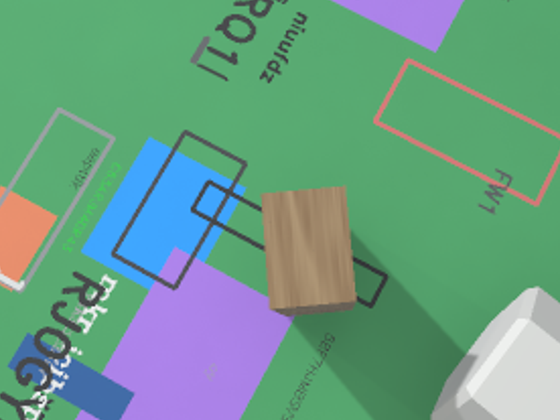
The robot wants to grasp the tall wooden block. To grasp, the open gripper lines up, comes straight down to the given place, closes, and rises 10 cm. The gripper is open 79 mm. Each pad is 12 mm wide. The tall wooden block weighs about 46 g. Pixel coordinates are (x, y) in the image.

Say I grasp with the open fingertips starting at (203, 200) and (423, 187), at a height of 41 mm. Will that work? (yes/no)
no
